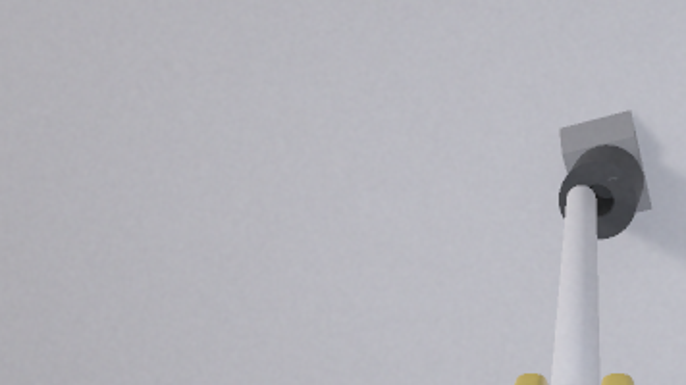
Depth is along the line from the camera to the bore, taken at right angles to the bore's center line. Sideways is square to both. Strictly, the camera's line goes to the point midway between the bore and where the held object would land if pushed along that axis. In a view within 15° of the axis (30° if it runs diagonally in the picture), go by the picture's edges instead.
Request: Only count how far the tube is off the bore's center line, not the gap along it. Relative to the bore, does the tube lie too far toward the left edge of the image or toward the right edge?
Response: It lies too far toward the left edge.

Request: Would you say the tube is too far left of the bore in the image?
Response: Yes

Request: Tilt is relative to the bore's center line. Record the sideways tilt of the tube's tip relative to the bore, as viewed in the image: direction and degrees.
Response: Left, 6.7°

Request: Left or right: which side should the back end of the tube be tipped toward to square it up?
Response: Left

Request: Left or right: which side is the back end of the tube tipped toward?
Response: Right
